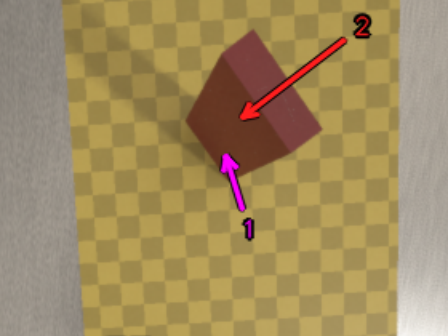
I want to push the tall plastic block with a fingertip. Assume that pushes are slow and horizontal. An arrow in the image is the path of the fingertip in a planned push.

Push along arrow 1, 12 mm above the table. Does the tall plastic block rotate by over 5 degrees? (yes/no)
no
